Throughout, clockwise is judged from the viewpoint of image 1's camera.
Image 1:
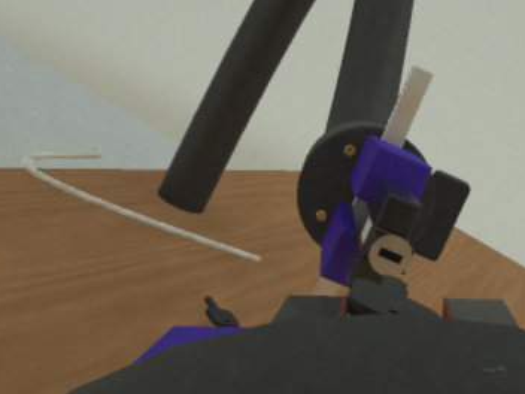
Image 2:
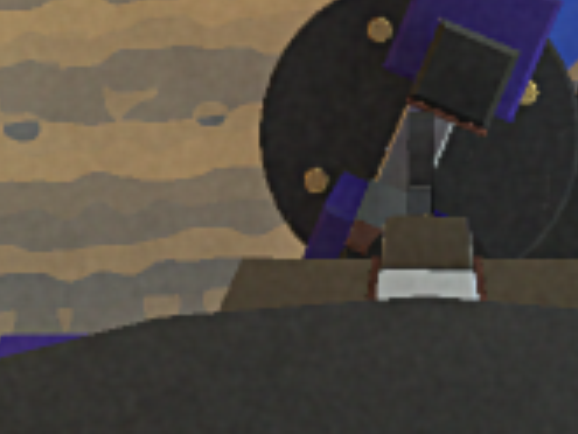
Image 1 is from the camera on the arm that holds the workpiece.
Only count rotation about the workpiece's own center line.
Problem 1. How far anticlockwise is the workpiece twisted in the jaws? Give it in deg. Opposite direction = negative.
-23
